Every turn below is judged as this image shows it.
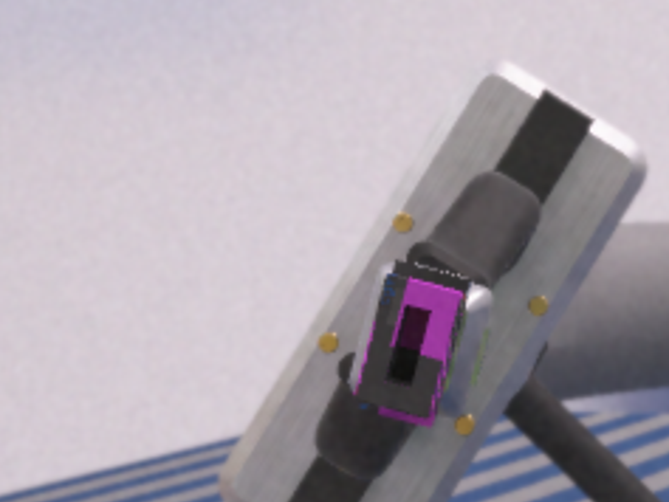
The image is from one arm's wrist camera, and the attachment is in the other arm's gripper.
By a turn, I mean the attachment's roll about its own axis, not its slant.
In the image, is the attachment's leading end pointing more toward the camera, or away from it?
toward
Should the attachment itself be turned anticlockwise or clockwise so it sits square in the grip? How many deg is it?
clockwise, 17°
